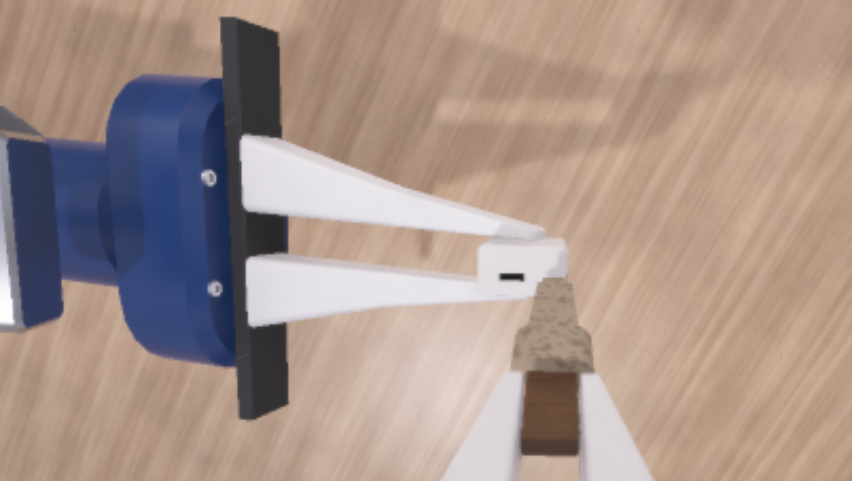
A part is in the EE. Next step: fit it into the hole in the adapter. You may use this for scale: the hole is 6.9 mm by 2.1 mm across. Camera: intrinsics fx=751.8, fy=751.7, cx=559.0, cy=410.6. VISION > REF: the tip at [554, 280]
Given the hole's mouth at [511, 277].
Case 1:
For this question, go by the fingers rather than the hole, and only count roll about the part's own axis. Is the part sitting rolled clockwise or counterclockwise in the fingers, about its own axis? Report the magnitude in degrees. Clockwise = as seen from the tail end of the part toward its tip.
0°
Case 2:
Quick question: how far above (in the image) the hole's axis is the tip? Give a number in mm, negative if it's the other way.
-1
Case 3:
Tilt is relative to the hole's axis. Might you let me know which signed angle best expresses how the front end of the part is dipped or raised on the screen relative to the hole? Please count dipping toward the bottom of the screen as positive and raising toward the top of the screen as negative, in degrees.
-11°
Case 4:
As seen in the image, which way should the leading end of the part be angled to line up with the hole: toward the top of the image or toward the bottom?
bottom
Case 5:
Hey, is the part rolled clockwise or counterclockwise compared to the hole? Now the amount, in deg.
0°
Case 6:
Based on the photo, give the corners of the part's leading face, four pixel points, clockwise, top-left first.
[542, 276], [567, 277], [566, 284], [542, 283]
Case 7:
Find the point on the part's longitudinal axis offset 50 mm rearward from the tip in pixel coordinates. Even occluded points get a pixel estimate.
[552, 352]
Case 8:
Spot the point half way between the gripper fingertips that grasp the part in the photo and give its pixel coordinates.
[551, 405]
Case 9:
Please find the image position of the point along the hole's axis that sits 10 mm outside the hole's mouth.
[509, 281]
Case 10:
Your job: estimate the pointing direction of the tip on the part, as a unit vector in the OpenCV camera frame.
[0.00, -0.46, 0.89]
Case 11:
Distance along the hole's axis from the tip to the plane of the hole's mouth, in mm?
Unclear when looking along the axis: about 0 to 6 mm. A look from the side would settle it.
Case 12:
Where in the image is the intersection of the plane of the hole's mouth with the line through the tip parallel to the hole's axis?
[554, 279]
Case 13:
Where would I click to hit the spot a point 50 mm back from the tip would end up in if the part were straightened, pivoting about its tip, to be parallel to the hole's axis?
[552, 308]
